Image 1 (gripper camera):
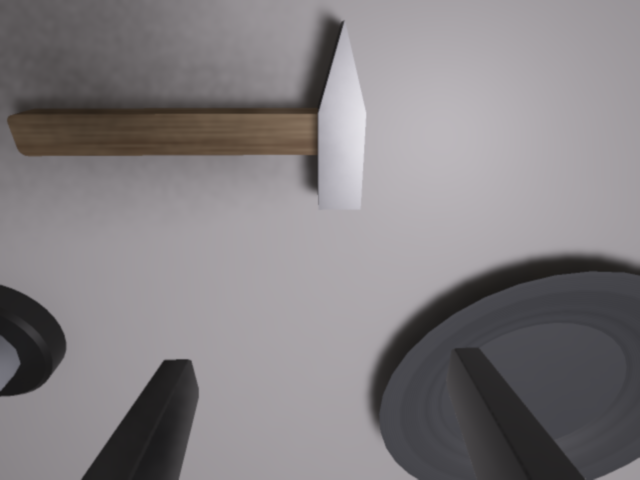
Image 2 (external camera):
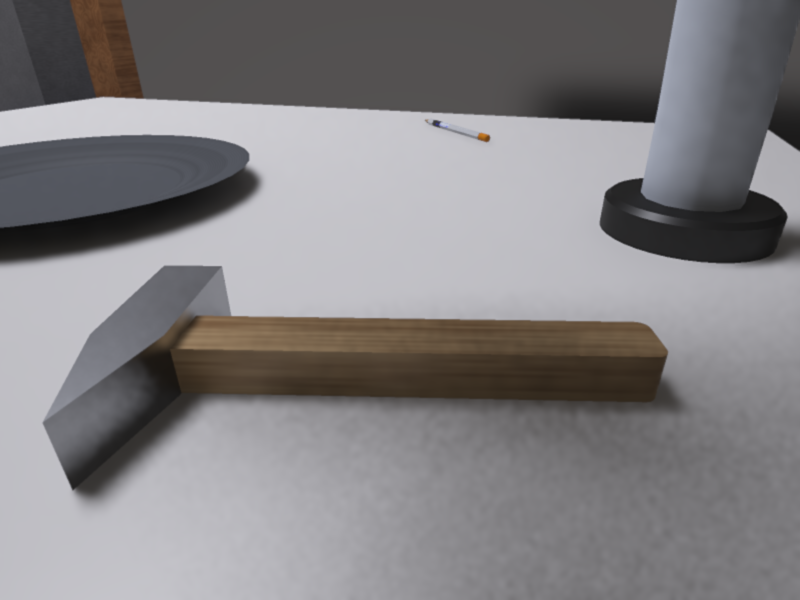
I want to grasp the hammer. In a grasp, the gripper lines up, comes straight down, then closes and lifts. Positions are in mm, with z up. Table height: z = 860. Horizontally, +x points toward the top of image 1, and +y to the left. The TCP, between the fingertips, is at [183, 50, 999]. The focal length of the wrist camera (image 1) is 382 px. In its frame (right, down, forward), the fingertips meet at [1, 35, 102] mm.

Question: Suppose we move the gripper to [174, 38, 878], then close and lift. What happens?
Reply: It's held firmly, and lifts cleanly.
